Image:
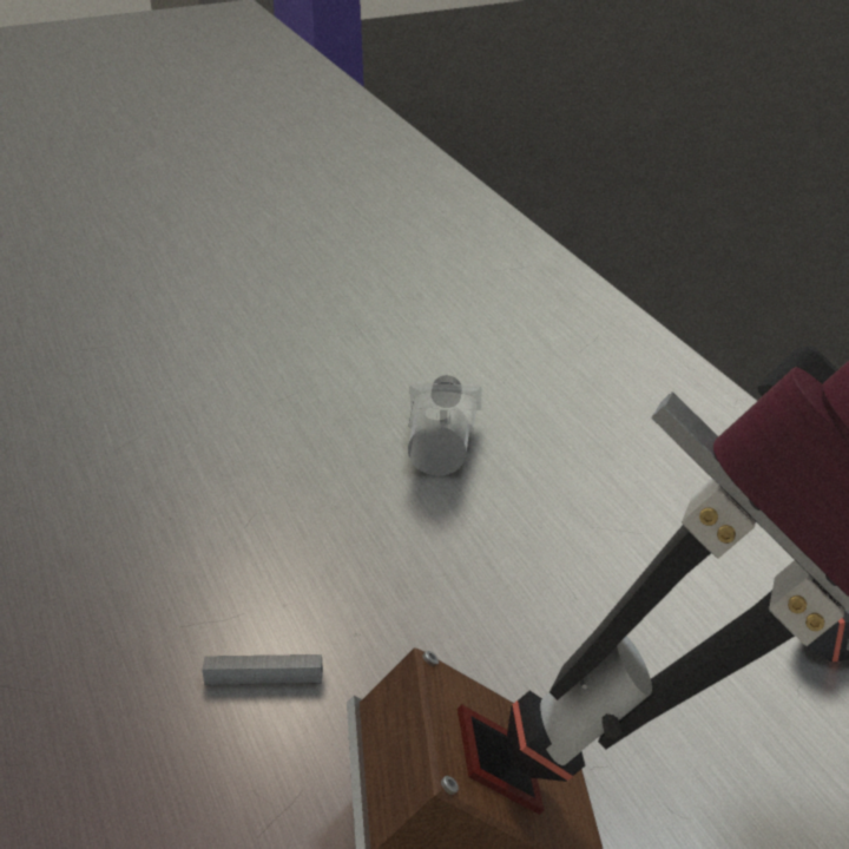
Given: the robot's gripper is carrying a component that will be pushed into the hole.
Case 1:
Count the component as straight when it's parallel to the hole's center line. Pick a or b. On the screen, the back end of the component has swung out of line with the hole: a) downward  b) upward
a
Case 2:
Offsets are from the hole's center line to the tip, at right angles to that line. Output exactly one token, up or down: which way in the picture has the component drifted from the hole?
down
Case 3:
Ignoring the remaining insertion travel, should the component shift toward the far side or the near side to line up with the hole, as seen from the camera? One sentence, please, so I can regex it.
It should shift toward the far side.
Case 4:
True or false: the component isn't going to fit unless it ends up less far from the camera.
False
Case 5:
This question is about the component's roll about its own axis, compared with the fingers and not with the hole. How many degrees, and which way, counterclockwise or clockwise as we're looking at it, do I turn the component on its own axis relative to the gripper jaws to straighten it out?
26 degrees clockwise
